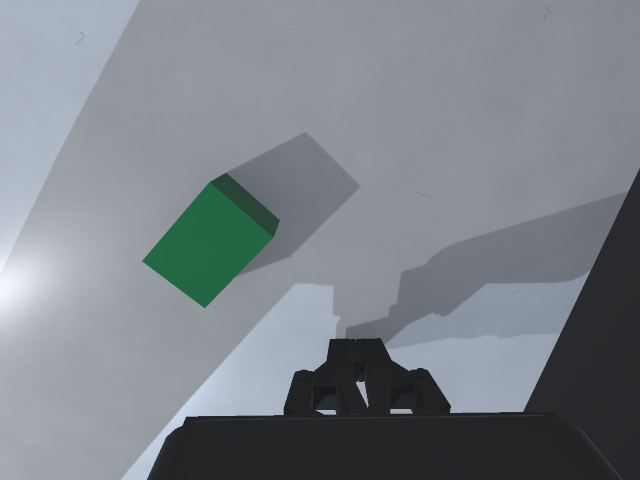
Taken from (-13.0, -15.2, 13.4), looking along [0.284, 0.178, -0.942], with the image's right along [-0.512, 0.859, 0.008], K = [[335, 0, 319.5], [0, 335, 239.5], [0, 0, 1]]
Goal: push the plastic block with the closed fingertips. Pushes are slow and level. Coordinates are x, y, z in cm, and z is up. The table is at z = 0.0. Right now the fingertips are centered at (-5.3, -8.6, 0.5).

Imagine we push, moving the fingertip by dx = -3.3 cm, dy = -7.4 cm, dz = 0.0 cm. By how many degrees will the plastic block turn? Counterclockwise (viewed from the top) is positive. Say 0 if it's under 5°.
37
